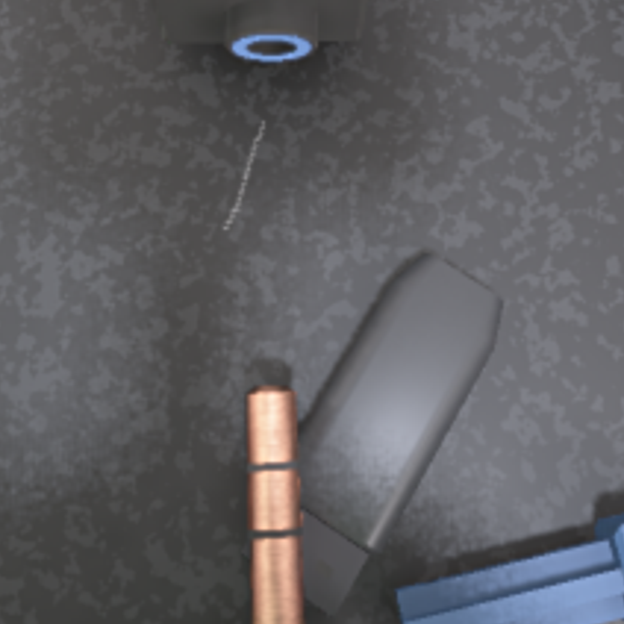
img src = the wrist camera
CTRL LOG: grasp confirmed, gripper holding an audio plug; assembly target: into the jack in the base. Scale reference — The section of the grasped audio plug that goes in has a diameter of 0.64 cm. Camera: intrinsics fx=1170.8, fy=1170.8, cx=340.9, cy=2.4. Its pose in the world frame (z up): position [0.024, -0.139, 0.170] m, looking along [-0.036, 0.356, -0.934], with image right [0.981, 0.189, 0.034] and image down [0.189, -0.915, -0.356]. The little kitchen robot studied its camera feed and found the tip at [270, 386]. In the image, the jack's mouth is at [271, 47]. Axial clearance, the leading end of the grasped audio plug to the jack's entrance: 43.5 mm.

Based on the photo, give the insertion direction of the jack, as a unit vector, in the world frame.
[-0.21, 0.98, 0.00]

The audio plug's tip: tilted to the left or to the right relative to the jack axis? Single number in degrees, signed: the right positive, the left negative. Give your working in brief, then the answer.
Tip at [270, 386]
20 mm back along its center line: [276, 560]
If it were straight, that would be at [269, 560]
The difference has a component of 6.5 px to the right
At about 8.29 px/mm, that's 6.5 / 8.29 = 0.8 mm
Its rear end leans asin(0.8 / 20) = 2° that way, so its tip points to the left
So: -2

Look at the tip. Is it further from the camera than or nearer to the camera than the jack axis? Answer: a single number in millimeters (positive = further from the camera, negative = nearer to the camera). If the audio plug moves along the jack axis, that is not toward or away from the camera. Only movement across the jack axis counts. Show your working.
Tip at [270, 386], jack at [271, 47]
Gap along the axis ≈ 43.5 mm
Pushed straight in, it lands at [271, 60]
Its miss has a component of 12.8 px further from the camera
Scale that way ≈ 2.28 px/mm
Offset = 12.8 / 2.28 = 5.6 mm
So: 5.6

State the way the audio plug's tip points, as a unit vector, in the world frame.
[-0.25, 0.97, -0.02]

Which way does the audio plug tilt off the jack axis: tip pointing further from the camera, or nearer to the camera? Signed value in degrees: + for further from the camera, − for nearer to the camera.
1

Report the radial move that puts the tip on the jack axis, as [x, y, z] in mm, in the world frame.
[0.1, 0.0, 5.6]
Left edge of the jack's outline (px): [245, 47]
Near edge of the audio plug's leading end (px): [270, 385]
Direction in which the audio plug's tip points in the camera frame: [-0.06, -0.93, 0.37]
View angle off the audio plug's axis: 86°
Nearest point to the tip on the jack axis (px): [270, 384]
